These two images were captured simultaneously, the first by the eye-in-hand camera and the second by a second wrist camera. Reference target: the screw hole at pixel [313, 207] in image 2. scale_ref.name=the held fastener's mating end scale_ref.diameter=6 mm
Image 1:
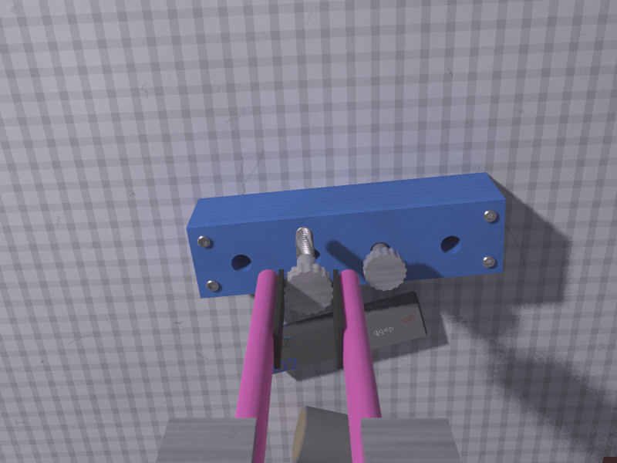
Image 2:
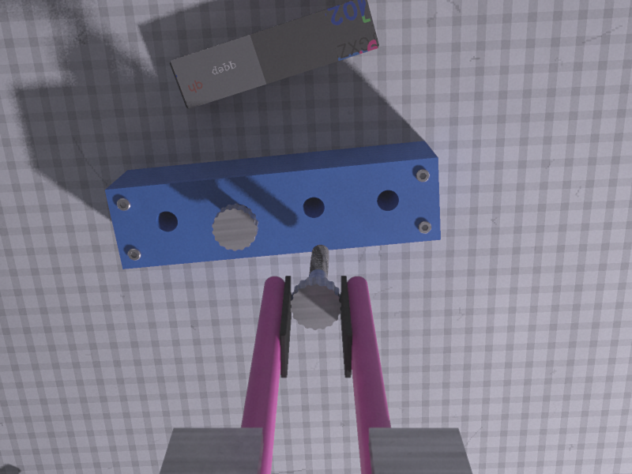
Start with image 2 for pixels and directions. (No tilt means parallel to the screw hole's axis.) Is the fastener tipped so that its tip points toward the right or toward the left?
Its tip points toward the right.

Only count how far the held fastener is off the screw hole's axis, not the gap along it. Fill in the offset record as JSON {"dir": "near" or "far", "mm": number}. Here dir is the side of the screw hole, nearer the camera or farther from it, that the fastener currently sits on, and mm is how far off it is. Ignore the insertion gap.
{"dir": "far", "mm": 13}

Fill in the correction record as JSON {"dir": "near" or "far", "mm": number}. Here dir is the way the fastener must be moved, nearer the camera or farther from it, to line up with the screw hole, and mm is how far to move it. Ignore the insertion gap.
{"dir": "near", "mm": 13}

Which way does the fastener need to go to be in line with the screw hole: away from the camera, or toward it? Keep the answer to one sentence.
It needs to go toward the camera.

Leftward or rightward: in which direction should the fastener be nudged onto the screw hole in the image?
Leftward

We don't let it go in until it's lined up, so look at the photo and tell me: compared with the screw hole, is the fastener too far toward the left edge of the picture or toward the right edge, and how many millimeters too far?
Toward the right edge, 2 mm
